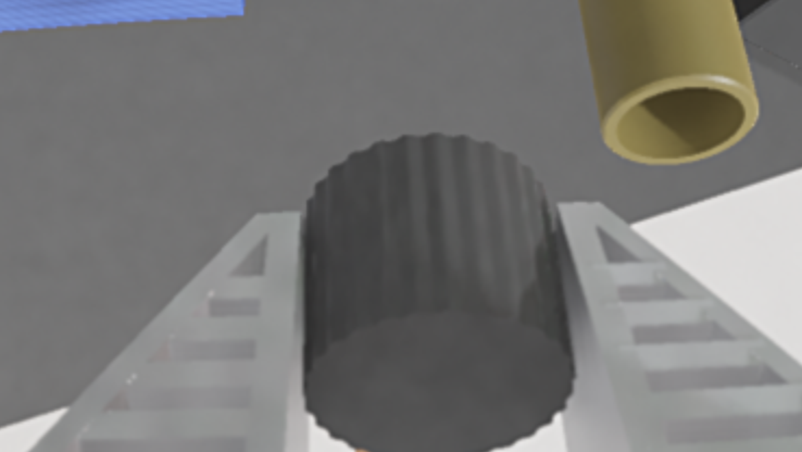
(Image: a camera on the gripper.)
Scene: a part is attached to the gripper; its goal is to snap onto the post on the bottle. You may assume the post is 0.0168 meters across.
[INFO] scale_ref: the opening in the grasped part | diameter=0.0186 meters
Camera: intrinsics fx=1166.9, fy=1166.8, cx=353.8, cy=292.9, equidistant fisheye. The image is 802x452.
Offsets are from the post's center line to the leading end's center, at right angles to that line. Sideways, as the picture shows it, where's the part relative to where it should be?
Too far left
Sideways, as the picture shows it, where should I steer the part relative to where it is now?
Further right
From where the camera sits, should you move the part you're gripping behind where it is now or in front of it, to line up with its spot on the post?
Behind
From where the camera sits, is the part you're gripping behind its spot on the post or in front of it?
In front
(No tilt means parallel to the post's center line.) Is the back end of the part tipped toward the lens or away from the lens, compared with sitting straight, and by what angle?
Toward the lens, 13°
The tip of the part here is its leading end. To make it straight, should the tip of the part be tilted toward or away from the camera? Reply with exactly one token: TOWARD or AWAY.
TOWARD
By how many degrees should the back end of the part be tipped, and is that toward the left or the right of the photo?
2°, toward the left.
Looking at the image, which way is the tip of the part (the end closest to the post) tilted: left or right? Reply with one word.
left
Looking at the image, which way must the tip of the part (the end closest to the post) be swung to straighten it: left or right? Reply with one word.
right
